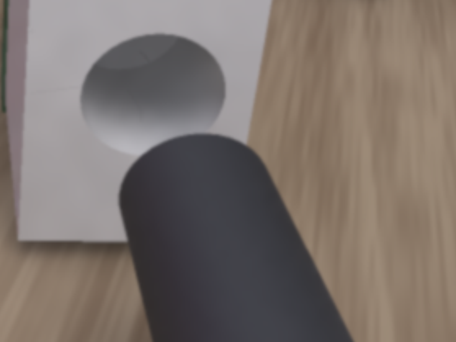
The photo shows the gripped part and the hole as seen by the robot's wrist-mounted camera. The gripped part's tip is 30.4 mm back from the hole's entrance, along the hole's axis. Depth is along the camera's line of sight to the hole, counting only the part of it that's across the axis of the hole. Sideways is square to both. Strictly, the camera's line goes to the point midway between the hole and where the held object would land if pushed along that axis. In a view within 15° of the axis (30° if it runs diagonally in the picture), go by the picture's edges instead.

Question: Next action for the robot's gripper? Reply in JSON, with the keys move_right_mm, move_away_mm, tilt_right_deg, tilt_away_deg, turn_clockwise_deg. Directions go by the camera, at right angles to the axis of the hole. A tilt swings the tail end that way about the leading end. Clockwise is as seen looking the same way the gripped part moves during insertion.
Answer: {"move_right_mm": -1.0, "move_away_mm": -0.6, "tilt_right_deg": 0, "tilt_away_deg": 0, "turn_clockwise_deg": 0}
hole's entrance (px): (152, 96)
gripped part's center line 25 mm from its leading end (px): (235, 307)
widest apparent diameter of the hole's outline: 146 px
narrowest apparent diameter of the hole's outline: 119 px
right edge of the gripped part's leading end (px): (268, 173)
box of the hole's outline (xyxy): [80, 34, 225, 155]
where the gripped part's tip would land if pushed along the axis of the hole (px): (158, 97)
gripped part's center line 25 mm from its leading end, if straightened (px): (235, 306)
